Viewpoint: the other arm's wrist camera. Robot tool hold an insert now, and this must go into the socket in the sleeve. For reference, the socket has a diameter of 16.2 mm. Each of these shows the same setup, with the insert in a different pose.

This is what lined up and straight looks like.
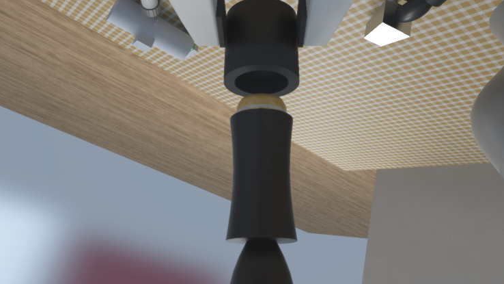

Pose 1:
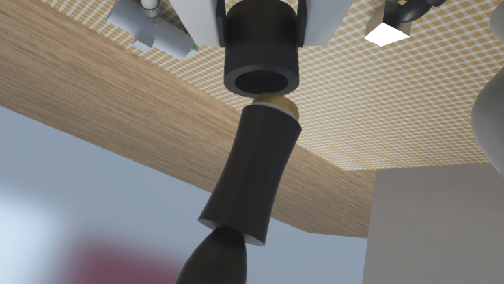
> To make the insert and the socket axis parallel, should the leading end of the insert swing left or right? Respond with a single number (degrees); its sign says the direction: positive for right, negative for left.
-19

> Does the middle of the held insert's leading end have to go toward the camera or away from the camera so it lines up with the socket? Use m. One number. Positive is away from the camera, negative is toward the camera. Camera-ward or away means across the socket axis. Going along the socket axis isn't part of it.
-0.0009

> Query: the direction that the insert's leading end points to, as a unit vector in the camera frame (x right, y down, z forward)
[0.33, -0.83, 0.45]

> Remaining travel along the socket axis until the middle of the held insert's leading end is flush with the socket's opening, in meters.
0.0066 m

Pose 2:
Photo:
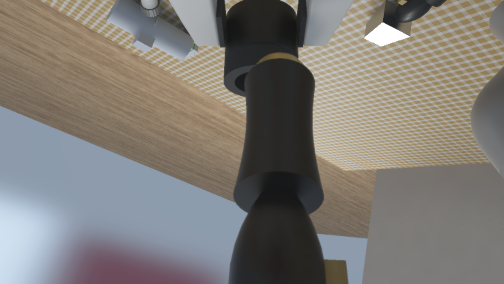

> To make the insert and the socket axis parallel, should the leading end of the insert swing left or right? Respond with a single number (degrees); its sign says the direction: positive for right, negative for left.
-2

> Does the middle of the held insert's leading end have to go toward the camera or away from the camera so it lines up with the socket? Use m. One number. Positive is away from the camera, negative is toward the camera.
0.0134

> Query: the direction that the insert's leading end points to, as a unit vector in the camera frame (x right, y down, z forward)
[0.04, -0.69, 0.72]

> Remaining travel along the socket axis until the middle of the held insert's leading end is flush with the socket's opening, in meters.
0.0031 m

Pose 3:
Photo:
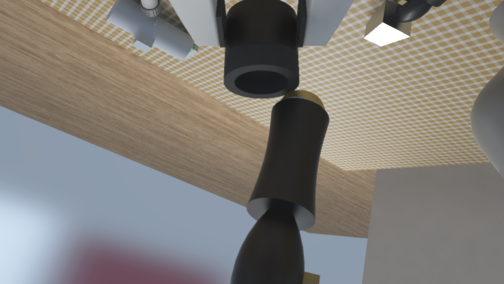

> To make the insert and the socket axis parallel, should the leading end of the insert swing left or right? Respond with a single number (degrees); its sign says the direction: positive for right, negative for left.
-12

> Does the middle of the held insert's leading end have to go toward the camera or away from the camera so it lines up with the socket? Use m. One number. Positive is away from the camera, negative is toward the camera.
-0.0105

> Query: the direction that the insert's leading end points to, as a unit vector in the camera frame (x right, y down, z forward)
[0.22, -0.73, 0.64]

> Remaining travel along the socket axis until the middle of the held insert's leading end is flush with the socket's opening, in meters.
0.0023 m

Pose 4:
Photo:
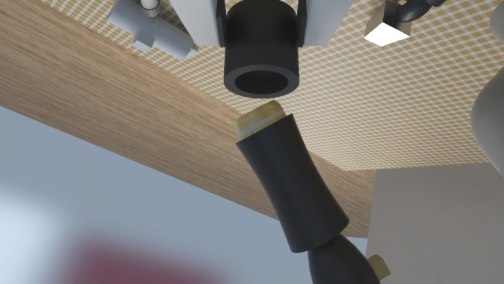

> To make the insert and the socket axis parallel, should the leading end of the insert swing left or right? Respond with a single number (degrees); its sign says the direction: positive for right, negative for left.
28

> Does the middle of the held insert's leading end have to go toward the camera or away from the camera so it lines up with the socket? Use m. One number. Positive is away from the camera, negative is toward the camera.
0.0035

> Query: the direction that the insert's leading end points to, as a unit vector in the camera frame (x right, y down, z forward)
[-0.47, -0.88, 0.09]

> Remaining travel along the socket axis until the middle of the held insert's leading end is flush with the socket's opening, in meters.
0.0102 m

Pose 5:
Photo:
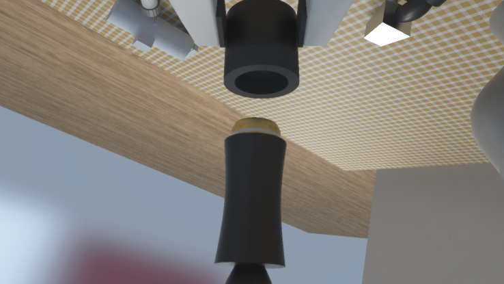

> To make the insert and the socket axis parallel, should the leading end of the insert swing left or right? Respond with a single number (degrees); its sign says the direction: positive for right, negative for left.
-2

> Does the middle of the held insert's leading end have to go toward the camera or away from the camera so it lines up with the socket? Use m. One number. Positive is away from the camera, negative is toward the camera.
-0.0044

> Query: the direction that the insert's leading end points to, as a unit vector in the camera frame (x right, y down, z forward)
[0.04, -0.89, 0.46]

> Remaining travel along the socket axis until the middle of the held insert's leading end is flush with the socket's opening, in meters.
0.0119 m

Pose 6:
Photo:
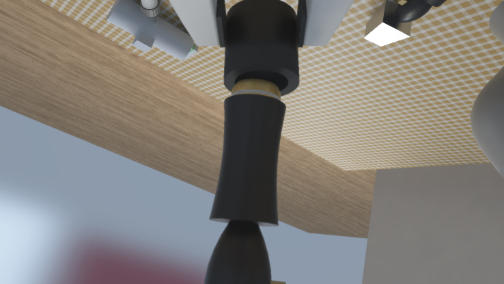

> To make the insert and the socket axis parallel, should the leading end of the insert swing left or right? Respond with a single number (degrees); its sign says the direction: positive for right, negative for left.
-5

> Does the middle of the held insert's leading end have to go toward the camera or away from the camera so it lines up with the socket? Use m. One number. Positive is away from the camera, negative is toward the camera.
0.0010

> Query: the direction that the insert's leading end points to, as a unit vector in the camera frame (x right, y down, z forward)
[0.08, -0.92, 0.38]

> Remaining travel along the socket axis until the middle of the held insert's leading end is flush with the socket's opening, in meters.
0.0019 m

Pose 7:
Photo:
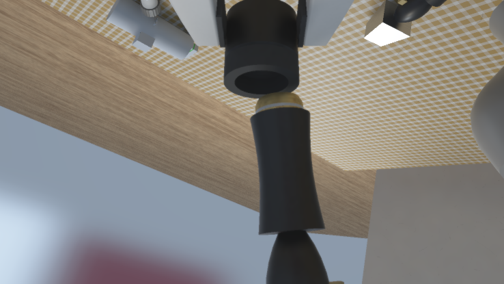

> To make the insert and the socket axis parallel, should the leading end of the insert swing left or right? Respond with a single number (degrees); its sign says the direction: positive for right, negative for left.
5

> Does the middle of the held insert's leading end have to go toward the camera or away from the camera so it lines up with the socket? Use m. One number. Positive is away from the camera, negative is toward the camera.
-0.0043

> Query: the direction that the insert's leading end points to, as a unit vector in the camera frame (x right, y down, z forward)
[-0.08, -0.92, 0.37]

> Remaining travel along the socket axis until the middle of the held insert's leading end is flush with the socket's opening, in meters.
0.0035 m
